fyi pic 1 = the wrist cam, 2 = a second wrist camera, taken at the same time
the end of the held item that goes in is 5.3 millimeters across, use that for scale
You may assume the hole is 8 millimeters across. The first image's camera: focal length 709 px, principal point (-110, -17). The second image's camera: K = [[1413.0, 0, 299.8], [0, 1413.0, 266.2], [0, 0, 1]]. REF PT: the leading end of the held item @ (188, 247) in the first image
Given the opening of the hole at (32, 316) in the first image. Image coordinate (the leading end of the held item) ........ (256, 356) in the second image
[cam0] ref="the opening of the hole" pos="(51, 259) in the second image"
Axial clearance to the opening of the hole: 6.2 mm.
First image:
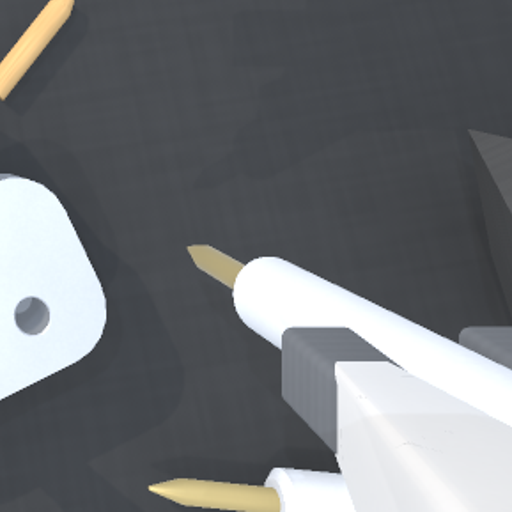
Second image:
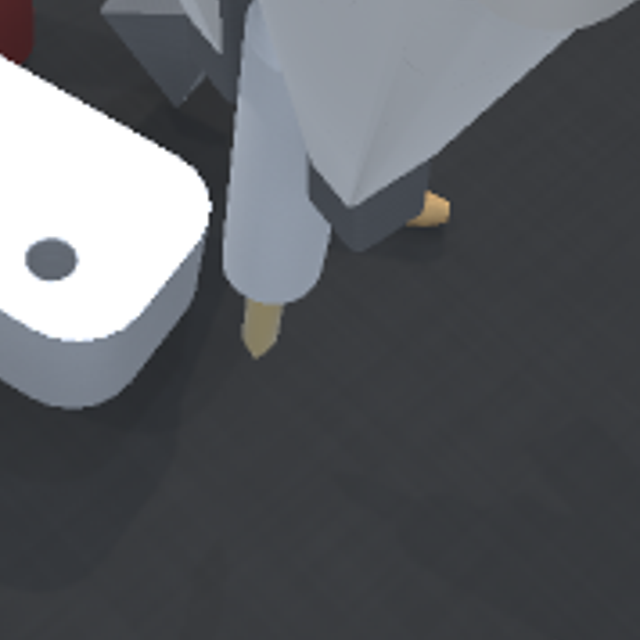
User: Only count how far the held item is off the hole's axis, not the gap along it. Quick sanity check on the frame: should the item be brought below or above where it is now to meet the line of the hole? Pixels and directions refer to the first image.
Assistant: Below

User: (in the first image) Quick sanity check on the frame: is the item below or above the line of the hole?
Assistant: Above

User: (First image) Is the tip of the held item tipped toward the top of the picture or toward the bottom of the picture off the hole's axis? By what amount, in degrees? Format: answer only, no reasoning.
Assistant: 7 degrees up

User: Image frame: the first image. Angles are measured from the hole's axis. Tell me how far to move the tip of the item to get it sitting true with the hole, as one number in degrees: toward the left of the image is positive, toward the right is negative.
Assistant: -2°

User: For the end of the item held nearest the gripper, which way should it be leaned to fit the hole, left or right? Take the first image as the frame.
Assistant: left
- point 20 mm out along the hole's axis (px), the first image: (52, 340)
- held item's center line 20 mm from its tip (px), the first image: (235, 275)
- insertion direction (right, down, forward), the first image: [0.00, 0.21, 0.98]
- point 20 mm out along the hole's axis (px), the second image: (54, 186)
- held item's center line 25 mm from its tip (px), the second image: (268, 282)
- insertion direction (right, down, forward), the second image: [-0.17, 0.55, 0.82]
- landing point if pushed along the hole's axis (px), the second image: (250, 375)
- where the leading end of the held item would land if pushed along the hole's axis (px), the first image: (177, 243)

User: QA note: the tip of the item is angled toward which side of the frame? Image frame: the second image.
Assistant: Right

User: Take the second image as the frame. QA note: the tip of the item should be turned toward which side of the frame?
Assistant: Left
